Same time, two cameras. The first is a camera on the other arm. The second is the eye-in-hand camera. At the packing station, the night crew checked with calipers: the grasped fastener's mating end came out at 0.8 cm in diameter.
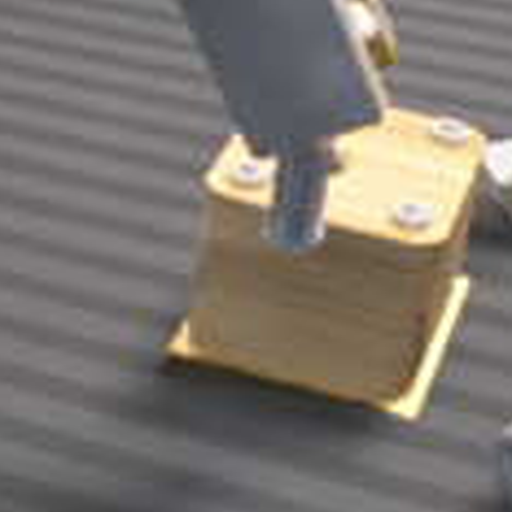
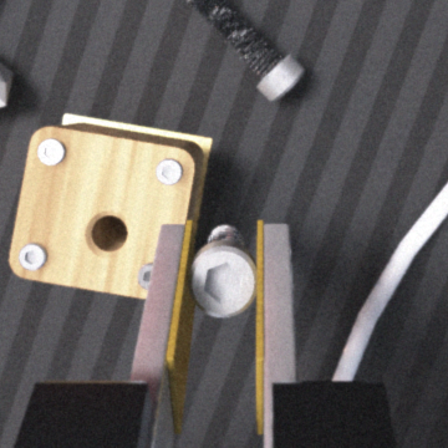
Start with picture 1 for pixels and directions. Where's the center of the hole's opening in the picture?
(317, 158)

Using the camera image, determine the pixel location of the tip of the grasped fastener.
(290, 238)

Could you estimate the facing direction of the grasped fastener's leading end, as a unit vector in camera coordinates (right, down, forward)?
[-0.11, 0.82, 0.57]

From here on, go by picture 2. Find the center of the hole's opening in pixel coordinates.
(108, 234)

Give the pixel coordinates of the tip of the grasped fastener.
(225, 242)

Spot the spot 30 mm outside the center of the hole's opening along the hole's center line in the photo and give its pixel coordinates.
(71, 269)

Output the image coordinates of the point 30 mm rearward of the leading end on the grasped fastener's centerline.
(223, 276)

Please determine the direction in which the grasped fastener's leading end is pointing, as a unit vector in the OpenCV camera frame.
[-0.04, 0.05, 1.00]

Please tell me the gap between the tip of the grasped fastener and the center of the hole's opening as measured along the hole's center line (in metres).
0.0018 m

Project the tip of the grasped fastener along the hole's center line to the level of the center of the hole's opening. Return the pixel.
(225, 240)

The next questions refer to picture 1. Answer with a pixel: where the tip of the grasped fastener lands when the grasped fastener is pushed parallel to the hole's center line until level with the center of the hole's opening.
(289, 249)

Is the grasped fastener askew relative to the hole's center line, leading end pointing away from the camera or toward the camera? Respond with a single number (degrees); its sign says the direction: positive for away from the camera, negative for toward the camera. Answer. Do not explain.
2

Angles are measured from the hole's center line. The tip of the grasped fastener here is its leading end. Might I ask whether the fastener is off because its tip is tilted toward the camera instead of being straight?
No

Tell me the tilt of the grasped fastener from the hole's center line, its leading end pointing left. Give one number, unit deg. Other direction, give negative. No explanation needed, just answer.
1

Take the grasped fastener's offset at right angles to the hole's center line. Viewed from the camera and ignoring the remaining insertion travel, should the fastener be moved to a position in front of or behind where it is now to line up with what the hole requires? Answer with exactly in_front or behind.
behind

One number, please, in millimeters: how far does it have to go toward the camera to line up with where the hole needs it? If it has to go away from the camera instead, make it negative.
-26.7 mm

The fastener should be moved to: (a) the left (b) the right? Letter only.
b

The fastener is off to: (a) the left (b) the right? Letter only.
a
